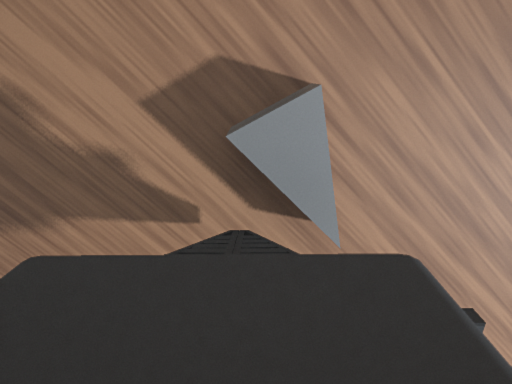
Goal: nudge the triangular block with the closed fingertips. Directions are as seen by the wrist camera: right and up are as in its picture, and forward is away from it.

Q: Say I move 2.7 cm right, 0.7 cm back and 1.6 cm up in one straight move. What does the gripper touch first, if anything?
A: The triangular block
